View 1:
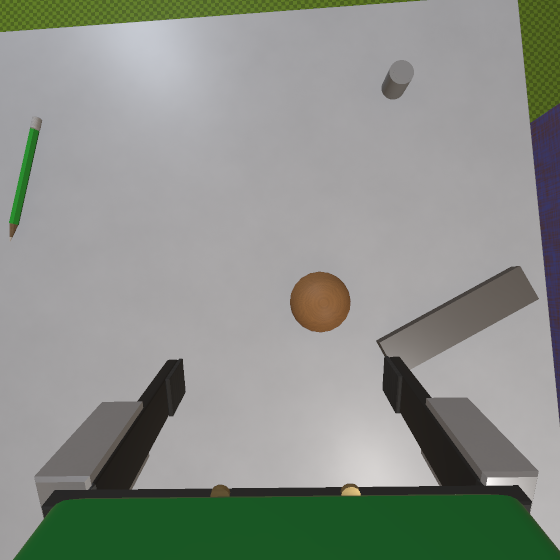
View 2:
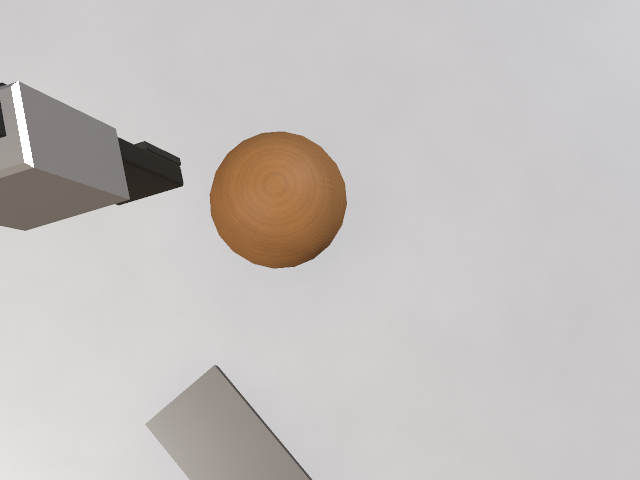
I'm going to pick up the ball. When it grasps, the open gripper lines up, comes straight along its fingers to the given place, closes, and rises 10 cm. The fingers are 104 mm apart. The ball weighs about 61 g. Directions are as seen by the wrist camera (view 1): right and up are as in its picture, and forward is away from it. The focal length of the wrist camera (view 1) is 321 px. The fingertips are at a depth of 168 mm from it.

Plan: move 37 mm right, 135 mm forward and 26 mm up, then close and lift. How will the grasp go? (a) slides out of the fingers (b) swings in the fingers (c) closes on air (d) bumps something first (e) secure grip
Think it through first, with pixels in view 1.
Open fingertips: (266, 305) and (376, 303)
Their height above the table: 34 mm
Way in: clear.
The fingers overlap it by 23 mm from their tips.
Width at the pads: 55 mm
Once gripped, the pads press on it about 10° from head-on.
Weight: about 61 g
Center of mass: (320, 301)
The pads can hold that.
Answer: e

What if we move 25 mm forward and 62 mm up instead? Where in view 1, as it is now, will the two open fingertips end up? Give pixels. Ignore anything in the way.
(197, 260) and (369, 257)

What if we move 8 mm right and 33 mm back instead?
(179, 398) and (426, 395)
